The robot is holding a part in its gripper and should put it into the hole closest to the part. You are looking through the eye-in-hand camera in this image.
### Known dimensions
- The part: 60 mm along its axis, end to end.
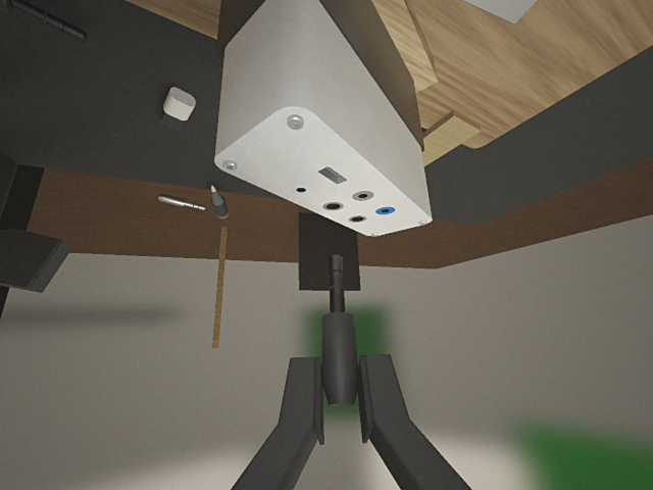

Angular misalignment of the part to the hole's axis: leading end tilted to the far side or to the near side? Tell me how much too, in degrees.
21° to the far side

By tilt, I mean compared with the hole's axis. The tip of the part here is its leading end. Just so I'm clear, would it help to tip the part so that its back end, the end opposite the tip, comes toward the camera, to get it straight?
No

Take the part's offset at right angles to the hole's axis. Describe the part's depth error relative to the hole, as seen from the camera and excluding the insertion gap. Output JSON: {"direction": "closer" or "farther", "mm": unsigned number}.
{"direction": "farther", "mm": 4.0}
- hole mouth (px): x=333, y=206
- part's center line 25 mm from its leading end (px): x=337, y=306
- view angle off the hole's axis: 66°
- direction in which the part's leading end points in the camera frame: [-0.02, -0.80, 0.60]
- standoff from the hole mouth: 23.7 mm
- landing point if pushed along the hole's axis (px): x=333, y=209
